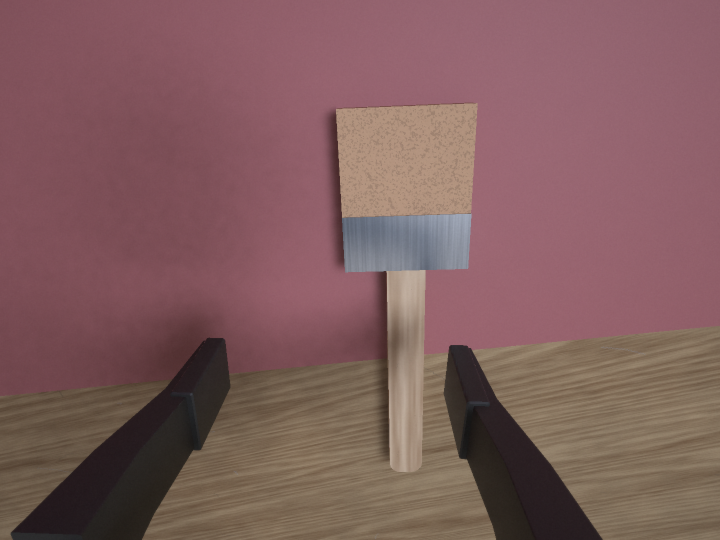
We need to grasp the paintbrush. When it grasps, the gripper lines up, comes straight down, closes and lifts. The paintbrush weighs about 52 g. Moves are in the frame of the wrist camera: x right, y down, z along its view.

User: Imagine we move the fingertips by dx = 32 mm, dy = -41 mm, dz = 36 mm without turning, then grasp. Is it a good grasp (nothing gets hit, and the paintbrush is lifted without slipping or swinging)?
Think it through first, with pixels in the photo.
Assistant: Open fingertips: (318, 260) and (497, 265)
Their height above the table: 6 mm
Way in: clear.
The fingers overlap it by 7 mm from their tips.
Width at the pads: 56 mm
Once gripped, the pads press on it head-on.
Weight: about 52 g
Center of mass: (405, 269), 5 mm horizontally from the middle of where it's gripped
The pads can hold that.
Answer: Yes

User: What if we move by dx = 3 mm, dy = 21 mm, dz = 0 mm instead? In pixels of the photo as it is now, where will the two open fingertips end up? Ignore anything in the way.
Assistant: (237, 418) and (455, 425)

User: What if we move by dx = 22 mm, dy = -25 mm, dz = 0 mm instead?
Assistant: (285, 299) and (503, 306)

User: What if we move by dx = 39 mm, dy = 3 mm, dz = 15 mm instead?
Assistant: (329, 362) and (530, 368)

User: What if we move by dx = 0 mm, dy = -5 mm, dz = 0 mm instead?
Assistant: (228, 350) and (446, 357)
